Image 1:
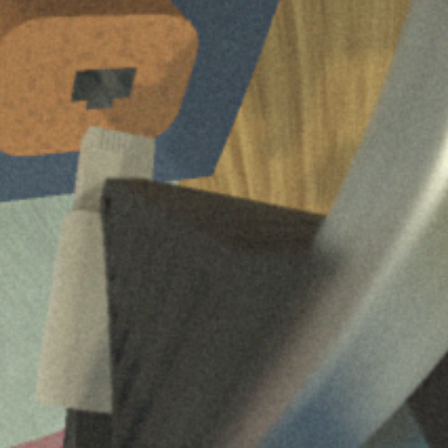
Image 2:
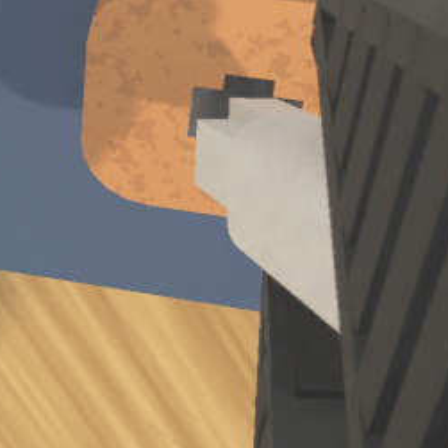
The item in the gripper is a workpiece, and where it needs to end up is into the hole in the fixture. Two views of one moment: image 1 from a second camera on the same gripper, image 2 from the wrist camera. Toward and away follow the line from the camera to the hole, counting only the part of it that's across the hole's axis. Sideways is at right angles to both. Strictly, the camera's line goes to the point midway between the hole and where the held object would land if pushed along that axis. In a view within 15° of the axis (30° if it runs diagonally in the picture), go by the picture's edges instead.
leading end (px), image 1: (117, 138)
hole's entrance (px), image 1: (103, 84)
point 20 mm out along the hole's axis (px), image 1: (146, 158)
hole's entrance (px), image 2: (244, 119)
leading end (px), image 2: (249, 151)
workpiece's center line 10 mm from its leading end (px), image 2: (286, 172)
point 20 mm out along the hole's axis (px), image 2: (234, 242)
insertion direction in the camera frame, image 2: [0.18, -0.50, 0.85]
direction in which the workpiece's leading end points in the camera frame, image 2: [-0.18, -0.06, 0.98]
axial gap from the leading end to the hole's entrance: 10.5 mm
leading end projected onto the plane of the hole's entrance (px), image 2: (253, 91)
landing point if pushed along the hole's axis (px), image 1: (97, 101)
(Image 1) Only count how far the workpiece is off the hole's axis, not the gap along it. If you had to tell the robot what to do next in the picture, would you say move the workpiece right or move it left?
I'd say move it right.
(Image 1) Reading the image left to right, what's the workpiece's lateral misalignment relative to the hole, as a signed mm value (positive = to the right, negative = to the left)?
-2.6 mm
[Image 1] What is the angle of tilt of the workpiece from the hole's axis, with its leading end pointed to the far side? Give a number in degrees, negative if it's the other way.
-14
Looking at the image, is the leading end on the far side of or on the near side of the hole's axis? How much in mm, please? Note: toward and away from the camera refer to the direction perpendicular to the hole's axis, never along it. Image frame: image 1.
2.9 mm to the far side
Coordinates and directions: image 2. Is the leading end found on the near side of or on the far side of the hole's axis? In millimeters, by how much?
3.8 mm to the near side
